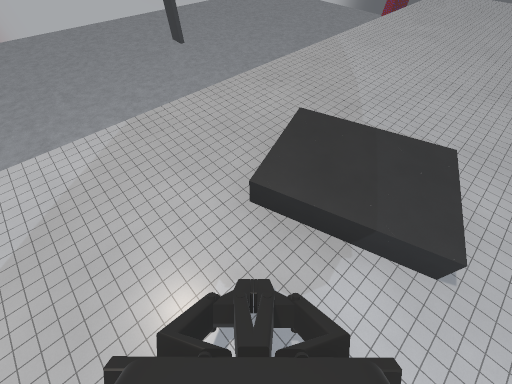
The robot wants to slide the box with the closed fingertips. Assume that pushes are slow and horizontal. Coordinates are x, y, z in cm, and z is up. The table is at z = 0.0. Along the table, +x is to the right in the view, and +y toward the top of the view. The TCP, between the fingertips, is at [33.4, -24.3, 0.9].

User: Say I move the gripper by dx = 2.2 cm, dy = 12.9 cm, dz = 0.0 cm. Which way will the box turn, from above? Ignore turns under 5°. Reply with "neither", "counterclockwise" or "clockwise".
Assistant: clockwise
